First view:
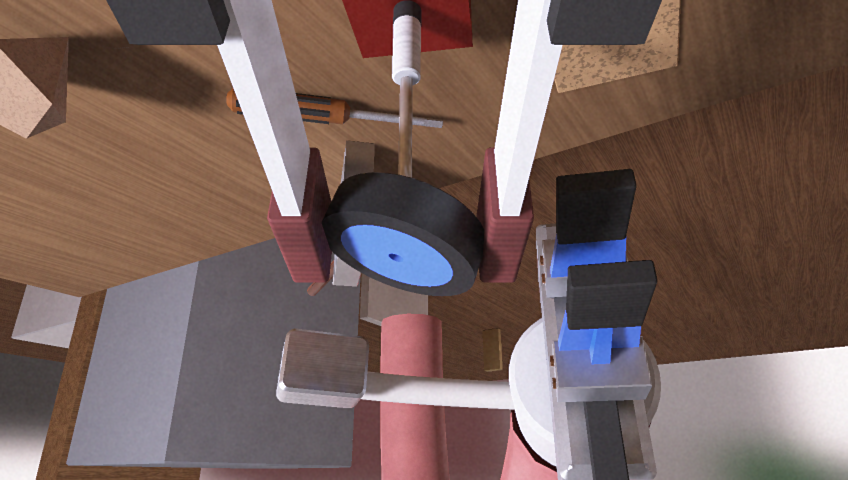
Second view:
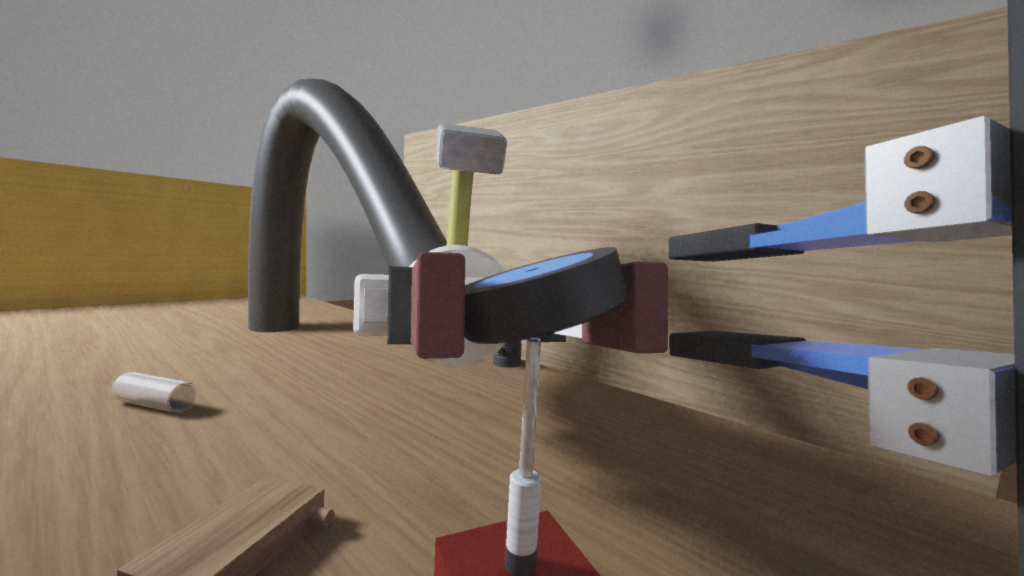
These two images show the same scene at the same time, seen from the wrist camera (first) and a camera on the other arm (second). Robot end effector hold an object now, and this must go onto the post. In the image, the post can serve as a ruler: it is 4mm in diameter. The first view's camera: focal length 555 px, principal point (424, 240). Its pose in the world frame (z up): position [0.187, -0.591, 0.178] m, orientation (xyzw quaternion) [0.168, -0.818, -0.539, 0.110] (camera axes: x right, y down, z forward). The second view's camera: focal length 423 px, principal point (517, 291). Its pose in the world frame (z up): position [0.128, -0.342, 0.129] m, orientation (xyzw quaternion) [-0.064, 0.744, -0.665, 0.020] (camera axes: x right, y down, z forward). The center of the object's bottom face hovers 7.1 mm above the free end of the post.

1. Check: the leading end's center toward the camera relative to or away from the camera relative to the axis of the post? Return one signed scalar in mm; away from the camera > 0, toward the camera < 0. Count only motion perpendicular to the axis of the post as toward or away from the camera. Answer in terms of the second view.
-2.0
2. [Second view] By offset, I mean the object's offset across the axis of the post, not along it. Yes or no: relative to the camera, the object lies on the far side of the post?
No
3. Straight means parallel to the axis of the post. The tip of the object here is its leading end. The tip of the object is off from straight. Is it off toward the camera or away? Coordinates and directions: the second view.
away
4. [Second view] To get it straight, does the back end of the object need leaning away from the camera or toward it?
Away from the camera
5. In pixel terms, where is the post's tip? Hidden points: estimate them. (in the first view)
(404, 192)
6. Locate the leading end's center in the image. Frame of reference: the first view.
(411, 219)
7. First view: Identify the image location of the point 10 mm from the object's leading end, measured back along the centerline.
(399, 248)
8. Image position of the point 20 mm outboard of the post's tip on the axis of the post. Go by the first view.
(403, 257)
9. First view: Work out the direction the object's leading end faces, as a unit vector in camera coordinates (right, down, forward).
[0.31, -0.84, 0.44]
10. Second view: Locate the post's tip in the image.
(534, 338)
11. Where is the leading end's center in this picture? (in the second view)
(545, 314)
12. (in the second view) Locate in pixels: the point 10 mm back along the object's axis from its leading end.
(535, 279)
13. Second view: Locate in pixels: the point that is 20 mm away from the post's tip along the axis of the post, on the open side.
(538, 266)
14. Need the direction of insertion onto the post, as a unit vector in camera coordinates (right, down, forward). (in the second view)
[-0.05, 0.99, 0.12]
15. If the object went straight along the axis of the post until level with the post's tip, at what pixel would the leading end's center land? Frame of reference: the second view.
(543, 340)
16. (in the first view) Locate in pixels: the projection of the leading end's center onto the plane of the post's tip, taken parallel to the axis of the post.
(411, 197)
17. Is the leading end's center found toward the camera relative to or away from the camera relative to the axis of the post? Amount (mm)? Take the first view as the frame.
2.8 mm away
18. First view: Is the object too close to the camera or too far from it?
Too far
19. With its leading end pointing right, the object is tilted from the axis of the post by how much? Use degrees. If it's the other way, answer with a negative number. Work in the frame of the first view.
18
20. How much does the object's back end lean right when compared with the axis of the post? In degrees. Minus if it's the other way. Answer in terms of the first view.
-18
